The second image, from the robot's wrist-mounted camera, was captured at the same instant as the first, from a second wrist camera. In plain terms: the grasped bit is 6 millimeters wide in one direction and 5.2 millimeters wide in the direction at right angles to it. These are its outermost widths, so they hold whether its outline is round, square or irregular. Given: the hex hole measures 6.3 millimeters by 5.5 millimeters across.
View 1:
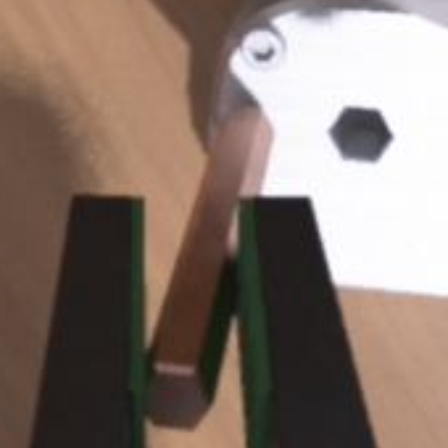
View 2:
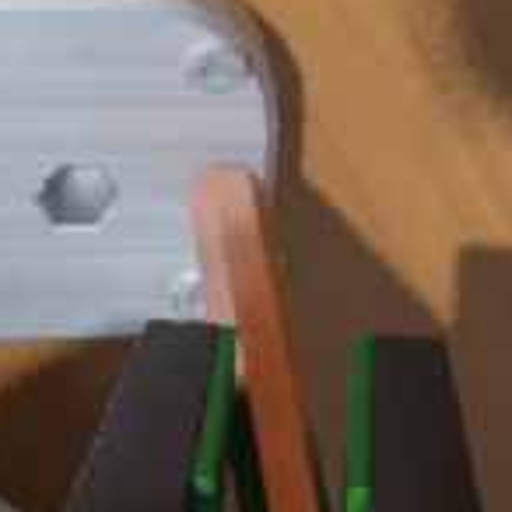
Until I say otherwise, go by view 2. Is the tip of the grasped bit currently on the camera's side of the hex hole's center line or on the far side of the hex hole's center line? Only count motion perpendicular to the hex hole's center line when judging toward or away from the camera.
far side
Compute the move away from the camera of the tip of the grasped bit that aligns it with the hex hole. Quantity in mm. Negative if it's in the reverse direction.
-1
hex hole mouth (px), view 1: (360, 134)
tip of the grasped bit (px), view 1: (247, 128)
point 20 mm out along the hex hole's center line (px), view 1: (351, 226)
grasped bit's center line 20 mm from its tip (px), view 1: (222, 218)
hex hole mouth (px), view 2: (77, 198)
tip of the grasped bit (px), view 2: (225, 194)
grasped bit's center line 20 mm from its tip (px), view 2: (252, 338)
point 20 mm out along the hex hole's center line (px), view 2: (89, 345)
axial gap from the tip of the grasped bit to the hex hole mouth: 0 mm
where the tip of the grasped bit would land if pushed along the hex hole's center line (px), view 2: (224, 193)
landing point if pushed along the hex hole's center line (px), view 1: (247, 127)
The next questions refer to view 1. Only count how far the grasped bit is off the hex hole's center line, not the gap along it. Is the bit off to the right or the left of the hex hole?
It's off to the left.
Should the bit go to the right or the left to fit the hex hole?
It should go to the right.
